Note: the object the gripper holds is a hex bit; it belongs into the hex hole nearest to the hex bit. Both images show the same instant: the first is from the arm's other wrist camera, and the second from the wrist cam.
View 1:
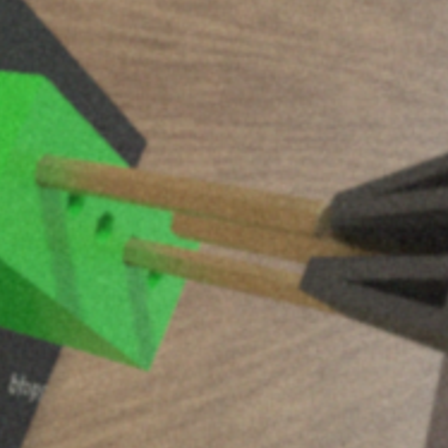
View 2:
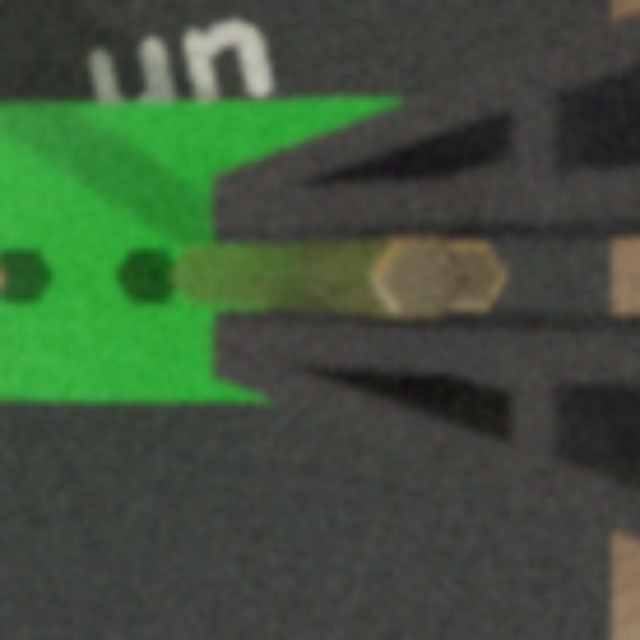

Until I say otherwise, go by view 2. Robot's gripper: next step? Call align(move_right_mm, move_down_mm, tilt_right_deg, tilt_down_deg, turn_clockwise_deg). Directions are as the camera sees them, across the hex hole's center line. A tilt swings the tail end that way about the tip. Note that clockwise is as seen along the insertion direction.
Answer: align(-0.1, 0.1, 0, 0, 0)
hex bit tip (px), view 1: (177, 220)
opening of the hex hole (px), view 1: (76, 200)
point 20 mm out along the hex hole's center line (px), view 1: (208, 226)
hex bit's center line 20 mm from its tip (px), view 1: (332, 251)
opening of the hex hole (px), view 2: (149, 276)
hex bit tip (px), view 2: (203, 274)
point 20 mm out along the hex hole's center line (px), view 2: (217, 276)
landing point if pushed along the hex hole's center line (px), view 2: (150, 274)
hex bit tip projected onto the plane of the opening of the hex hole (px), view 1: (75, 200)

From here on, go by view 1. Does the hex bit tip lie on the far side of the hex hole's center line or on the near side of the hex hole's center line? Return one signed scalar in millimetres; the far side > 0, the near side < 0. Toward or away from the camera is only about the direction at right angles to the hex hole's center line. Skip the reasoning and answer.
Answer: -0.1

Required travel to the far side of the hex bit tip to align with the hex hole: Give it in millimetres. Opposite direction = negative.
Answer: 0.1
